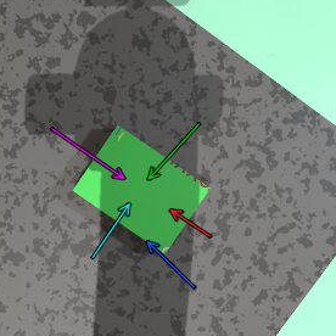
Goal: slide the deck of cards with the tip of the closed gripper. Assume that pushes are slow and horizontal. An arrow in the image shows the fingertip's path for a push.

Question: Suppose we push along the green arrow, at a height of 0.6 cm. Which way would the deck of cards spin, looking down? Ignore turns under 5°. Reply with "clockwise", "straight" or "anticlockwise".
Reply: straight
